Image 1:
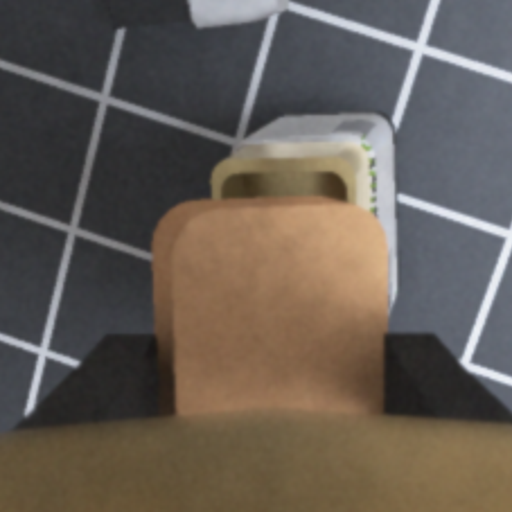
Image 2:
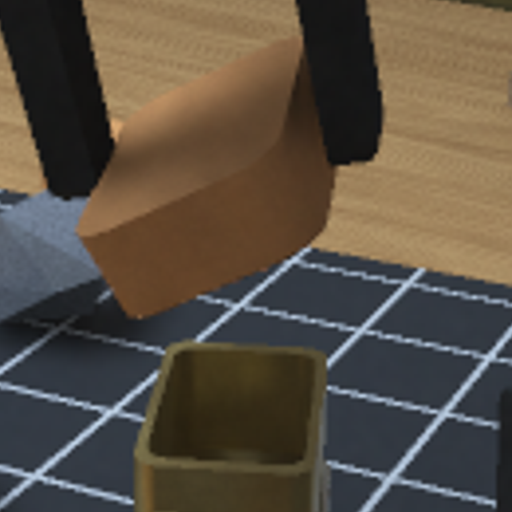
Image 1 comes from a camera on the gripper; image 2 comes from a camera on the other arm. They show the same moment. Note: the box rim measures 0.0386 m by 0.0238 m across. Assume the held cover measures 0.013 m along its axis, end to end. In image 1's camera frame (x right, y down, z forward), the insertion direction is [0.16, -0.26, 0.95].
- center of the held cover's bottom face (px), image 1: (257, 351)
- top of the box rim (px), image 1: (288, 274)
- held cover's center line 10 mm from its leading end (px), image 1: (278, 367)
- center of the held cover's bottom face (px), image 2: (241, 211)
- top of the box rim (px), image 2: (236, 402)
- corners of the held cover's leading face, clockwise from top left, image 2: (172, 184), (349, 104), (325, 244), (118, 331)
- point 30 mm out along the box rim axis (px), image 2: (240, 199)
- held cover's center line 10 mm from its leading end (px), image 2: (205, 149)
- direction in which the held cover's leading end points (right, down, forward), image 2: [0.47, 0.80, 0.38]
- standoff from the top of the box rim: 26.6 mm
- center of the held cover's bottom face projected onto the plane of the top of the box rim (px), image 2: (237, 388)
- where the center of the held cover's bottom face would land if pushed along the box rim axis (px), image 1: (290, 300)
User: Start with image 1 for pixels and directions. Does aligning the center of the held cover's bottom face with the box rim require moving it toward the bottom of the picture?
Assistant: no
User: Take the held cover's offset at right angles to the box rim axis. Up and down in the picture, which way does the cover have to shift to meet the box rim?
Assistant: Up
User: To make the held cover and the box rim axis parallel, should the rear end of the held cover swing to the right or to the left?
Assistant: left
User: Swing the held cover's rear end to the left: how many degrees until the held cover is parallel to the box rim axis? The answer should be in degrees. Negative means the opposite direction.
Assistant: +29
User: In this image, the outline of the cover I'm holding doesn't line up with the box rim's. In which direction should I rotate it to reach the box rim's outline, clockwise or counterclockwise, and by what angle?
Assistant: Counterclockwise, 3°.
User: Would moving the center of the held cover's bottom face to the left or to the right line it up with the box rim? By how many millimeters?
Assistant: left, 0.4 mm
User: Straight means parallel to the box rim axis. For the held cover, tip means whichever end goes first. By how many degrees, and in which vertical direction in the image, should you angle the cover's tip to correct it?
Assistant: 5° up
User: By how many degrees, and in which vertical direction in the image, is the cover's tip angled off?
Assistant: 5° down
